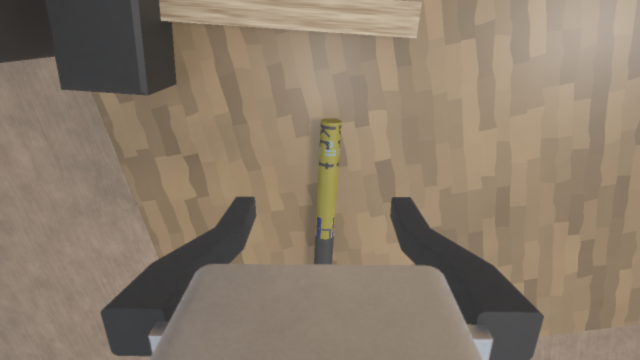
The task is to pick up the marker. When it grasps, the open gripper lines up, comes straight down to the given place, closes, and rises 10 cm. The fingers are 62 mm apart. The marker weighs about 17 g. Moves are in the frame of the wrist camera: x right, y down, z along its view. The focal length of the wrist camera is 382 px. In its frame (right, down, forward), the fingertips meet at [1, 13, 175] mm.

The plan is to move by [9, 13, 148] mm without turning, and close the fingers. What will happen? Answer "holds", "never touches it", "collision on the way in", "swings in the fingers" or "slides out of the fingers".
holds
